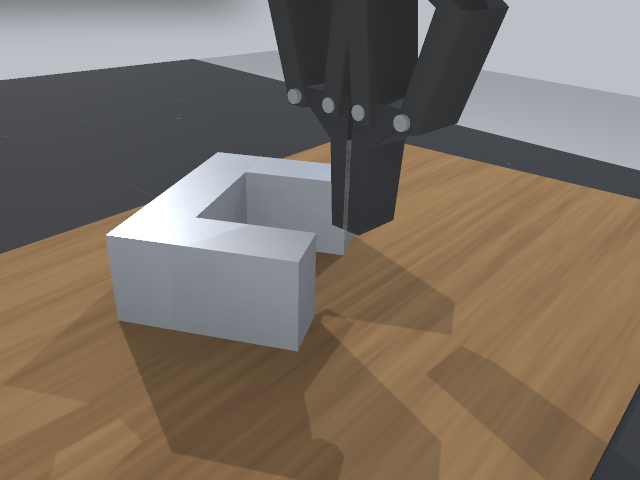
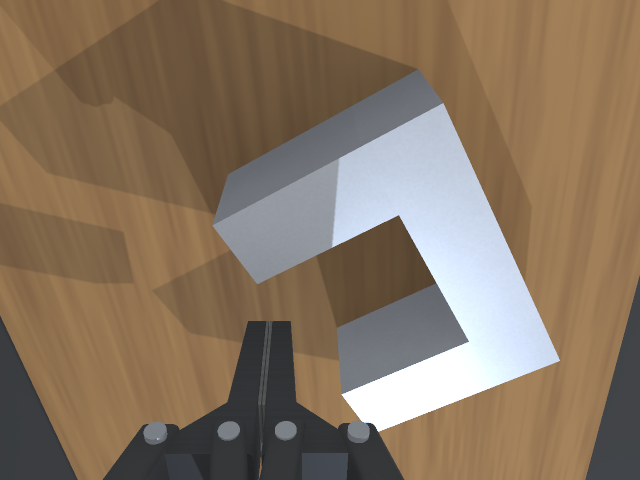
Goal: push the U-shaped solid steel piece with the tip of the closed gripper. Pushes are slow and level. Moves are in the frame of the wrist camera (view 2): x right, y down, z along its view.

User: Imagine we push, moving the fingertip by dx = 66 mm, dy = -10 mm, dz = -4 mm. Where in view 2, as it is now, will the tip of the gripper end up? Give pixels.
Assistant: (510, 314)

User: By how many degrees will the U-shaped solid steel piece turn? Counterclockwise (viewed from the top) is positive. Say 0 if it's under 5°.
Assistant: 23

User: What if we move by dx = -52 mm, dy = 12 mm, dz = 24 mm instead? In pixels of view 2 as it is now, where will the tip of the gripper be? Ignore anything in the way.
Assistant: (116, 367)

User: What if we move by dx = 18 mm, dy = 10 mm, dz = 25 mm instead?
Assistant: (333, 360)
